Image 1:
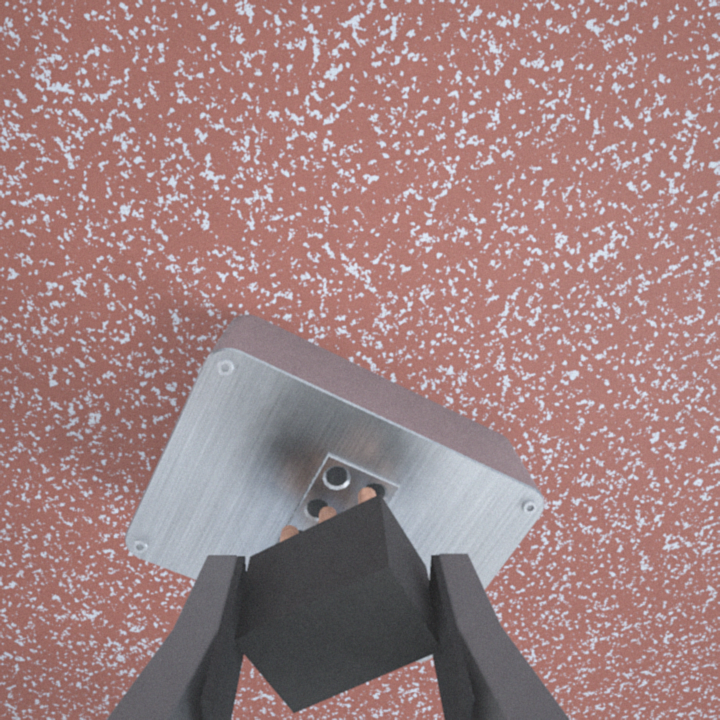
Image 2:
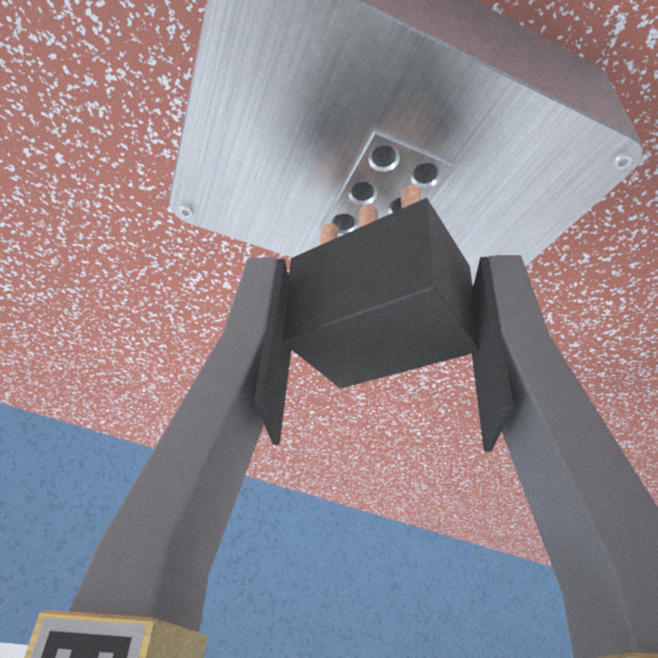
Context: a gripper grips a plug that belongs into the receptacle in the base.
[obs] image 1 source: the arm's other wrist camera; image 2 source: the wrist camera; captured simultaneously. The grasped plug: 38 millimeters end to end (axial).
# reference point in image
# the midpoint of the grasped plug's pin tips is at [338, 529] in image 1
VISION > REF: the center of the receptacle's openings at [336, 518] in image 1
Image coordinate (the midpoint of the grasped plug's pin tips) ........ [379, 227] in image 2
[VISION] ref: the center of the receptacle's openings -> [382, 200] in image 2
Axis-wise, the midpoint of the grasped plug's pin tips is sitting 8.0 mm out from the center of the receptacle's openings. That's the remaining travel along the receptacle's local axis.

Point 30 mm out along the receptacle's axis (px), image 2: [382, 285]
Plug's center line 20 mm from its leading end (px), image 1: [338, 582]

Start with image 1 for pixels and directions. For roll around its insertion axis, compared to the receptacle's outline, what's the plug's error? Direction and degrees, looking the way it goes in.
Clockwise 33°
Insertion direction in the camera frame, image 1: [-0.02, -0.34, 0.94]
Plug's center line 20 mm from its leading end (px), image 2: [379, 284]

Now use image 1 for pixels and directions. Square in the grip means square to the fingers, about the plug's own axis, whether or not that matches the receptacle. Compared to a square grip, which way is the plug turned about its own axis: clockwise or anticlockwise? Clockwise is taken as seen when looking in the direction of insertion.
Anticlockwise
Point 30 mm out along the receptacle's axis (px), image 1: [335, 595]
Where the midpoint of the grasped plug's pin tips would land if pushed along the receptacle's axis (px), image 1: [338, 512]

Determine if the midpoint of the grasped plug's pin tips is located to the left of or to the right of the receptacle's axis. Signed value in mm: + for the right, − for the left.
0.7

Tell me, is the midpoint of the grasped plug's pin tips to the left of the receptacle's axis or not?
No
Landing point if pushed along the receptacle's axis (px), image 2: [379, 206]

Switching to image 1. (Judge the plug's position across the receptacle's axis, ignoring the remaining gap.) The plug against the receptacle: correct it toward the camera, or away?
away

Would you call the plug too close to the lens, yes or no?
Yes
